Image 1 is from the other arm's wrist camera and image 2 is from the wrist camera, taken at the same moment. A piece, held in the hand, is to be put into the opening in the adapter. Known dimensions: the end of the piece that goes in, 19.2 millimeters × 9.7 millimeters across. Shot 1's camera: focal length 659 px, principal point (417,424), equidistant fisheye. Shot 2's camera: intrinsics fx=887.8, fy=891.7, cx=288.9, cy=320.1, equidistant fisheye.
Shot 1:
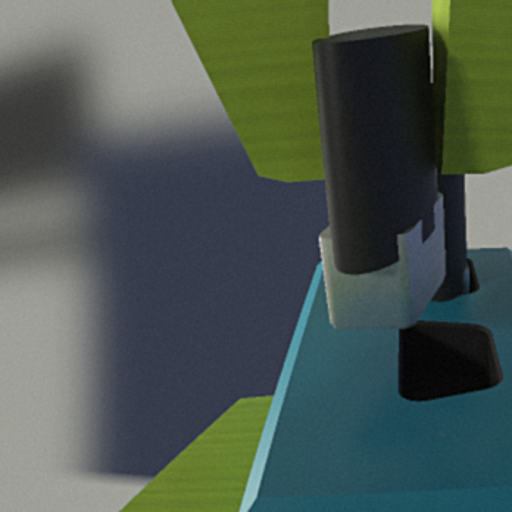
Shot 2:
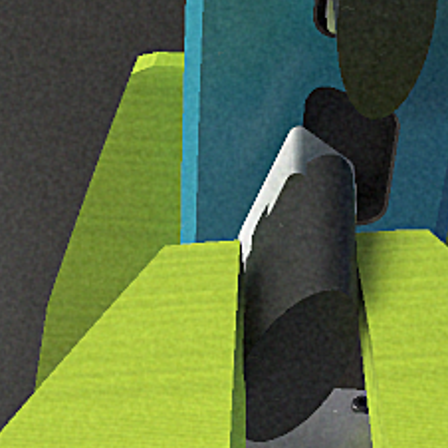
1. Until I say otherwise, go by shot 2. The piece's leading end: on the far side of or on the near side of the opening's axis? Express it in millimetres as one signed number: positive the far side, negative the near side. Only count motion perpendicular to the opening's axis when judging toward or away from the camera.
-0.4
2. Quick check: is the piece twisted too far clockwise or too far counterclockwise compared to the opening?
clockwise
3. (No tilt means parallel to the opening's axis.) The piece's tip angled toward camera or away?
toward
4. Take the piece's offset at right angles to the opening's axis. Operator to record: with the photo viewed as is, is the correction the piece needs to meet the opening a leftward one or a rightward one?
Rightward
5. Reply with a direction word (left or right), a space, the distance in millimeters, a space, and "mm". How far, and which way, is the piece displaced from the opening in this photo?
left 6.4 mm
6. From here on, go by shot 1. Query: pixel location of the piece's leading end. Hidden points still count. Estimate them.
(394,297)
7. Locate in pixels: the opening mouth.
(447,355)
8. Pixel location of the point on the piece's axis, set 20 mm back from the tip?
(382,141)
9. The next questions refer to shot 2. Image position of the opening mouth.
(346,164)
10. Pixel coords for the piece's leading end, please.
(298,193)
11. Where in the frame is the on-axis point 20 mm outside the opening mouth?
(352,242)
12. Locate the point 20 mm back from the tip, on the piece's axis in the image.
(295,292)
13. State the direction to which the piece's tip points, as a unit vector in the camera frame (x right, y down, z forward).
[0.03, -0.66, 0.75]
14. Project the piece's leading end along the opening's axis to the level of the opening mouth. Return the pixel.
(299,162)
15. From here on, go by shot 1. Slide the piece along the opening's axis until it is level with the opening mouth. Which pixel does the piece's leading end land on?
(398,358)
